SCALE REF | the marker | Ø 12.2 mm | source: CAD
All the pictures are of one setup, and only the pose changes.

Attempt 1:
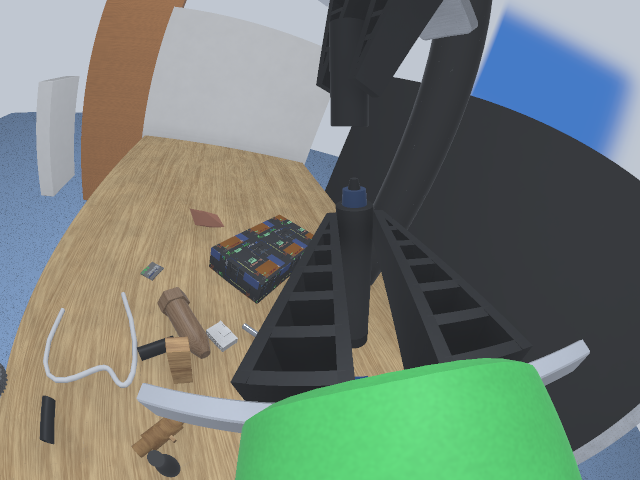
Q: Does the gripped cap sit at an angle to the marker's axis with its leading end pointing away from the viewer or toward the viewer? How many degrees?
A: away, 1 degree
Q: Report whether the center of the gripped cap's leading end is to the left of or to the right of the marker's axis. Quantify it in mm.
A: left, 1.4 mm
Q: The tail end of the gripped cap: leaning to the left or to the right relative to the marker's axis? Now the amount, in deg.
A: right, 2 degrees
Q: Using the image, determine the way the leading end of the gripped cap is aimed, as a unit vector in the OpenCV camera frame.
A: [0.02, 0.90, 0.44]

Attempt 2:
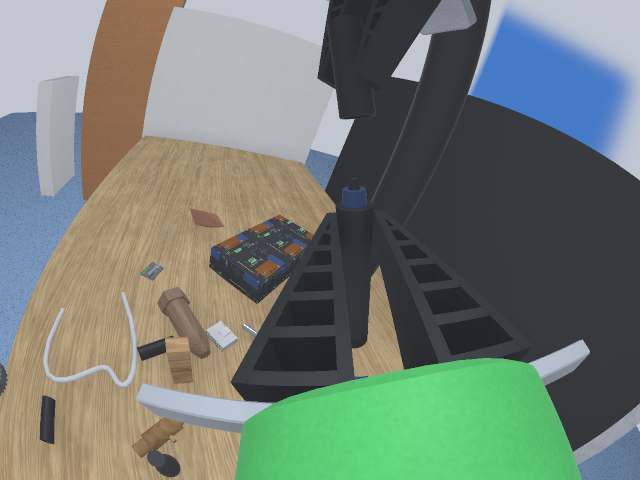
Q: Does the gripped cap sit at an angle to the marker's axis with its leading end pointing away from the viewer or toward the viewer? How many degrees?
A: toward, 5 degrees
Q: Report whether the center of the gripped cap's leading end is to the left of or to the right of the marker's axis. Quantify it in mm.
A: right, 2.3 mm
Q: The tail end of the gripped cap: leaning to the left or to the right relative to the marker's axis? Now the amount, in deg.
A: left, 5 degrees
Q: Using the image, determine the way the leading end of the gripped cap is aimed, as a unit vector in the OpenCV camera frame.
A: [0.12, 0.93, 0.34]

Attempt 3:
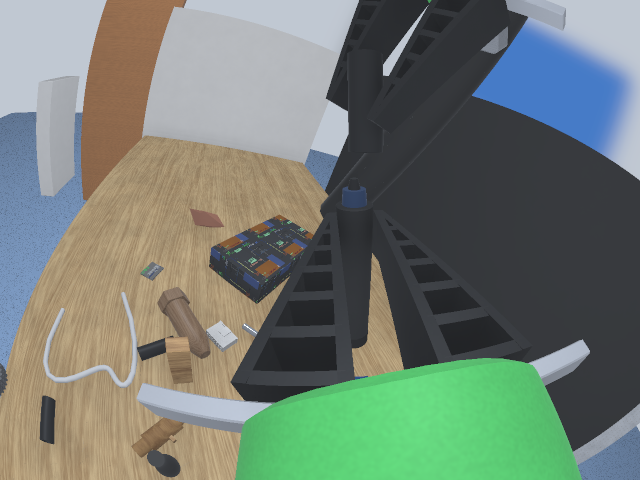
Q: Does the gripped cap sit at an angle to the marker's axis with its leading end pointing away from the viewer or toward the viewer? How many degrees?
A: toward, 3 degrees
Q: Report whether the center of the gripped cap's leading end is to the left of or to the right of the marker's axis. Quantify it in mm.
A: right, 5.7 mm
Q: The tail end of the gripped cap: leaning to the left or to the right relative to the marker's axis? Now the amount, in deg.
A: right, 1 degree
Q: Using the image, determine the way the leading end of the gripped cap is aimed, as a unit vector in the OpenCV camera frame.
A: [0.01, 0.92, 0.38]

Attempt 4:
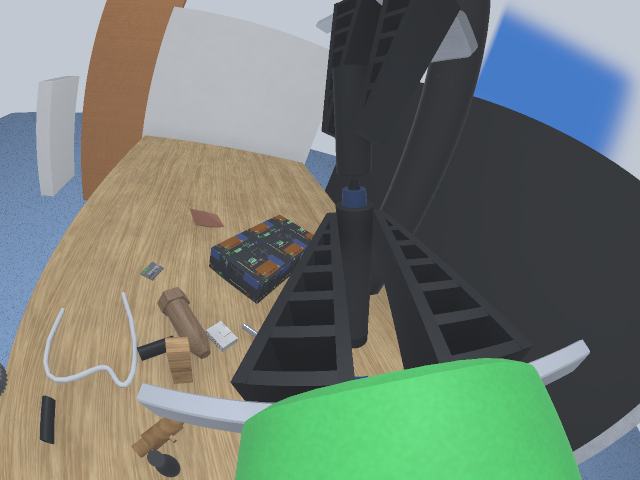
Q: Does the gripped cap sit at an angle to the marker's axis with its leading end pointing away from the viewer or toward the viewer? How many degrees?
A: 0 degrees
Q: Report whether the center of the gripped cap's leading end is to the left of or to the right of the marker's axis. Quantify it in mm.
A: right, 0.2 mm
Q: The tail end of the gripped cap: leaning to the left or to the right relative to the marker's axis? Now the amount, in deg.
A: 0 degrees
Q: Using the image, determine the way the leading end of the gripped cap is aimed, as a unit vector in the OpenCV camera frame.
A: [0.04, 0.90, 0.43]

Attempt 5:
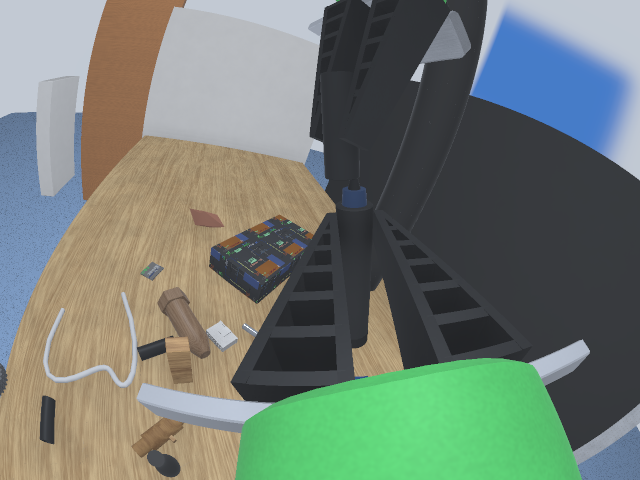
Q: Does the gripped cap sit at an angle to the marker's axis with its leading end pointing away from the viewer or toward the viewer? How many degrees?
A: toward, 2 degrees
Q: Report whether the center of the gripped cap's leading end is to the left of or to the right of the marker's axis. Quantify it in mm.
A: left, 5.4 mm
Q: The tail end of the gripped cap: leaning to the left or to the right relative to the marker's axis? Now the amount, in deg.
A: 0 degrees
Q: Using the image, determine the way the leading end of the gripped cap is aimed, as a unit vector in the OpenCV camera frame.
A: [0.04, 0.92, 0.40]

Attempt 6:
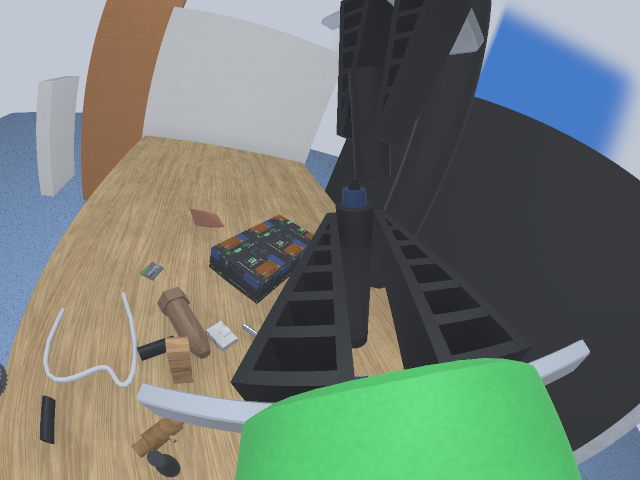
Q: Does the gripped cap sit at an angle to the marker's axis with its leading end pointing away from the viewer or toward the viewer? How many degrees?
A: toward, 3 degrees
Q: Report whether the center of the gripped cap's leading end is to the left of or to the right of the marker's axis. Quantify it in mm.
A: right, 8.6 mm
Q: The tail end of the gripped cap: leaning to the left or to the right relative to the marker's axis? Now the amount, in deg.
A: left, 2 degrees
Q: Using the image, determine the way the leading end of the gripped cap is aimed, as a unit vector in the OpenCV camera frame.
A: [0.07, 0.93, 0.37]

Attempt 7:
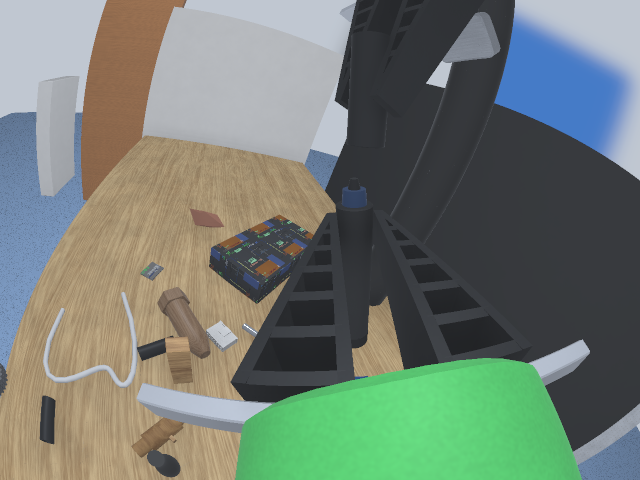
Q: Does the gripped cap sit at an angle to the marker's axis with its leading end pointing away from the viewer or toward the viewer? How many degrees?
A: away, 1 degree
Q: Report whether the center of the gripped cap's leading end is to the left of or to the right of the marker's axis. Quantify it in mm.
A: right, 5.3 mm
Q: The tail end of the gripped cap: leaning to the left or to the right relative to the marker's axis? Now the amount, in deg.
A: right, 5 degrees
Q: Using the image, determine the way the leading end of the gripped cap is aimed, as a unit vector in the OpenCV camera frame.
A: [-0.04, 0.89, 0.46]

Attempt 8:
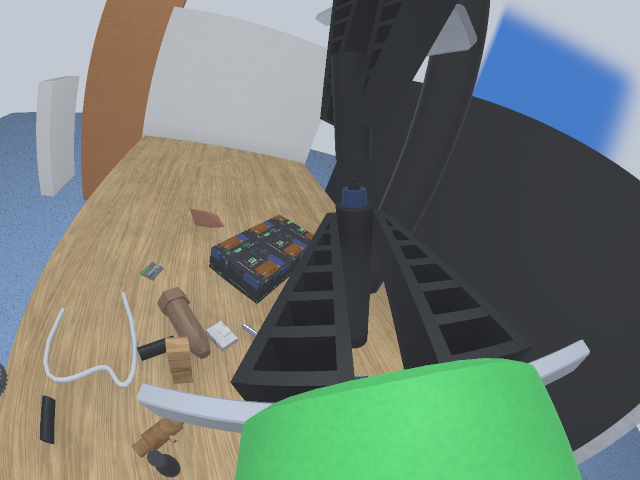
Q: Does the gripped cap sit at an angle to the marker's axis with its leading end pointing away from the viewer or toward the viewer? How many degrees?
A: 0 degrees
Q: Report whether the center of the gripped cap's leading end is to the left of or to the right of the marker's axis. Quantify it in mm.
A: 0.0 mm
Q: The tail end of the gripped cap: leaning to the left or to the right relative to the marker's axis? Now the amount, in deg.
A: 0 degrees
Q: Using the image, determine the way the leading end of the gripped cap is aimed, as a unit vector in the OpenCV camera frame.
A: [0.05, 0.90, 0.43]
